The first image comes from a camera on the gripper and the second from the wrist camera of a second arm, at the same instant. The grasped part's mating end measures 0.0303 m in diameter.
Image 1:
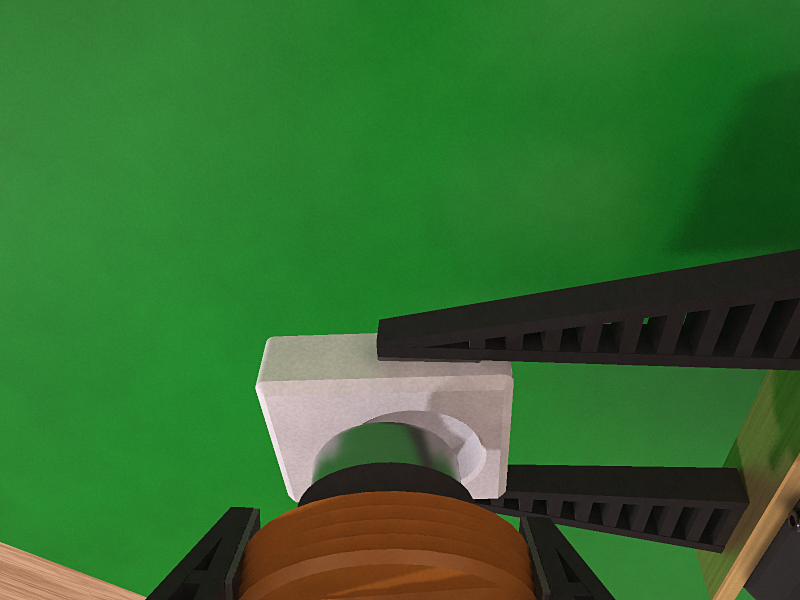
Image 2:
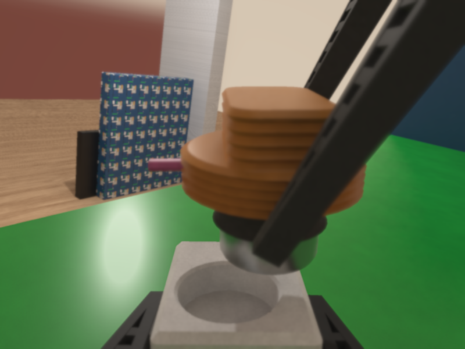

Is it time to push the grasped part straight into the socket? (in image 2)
Not yet. Swing the grasped part's tail end 2° away from the camera, pivoting on its leading end. Shift the grasped part 12 mm left and 6 mm towards the camera. Then push it straight in.
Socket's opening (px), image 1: (414, 456)
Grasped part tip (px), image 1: (385, 465)
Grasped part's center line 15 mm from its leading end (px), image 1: (386, 531)
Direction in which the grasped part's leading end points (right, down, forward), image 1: [-0.02, -0.66, 0.75]
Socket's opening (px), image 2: (228, 288)
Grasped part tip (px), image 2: (267, 248)
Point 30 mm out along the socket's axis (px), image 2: (229, 196)
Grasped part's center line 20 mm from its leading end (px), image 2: (270, 189)
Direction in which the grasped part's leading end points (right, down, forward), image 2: [-0.01, 0.94, 0.33]
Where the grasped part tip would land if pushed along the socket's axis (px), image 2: (266, 278)
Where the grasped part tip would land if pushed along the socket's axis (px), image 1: (387, 423)
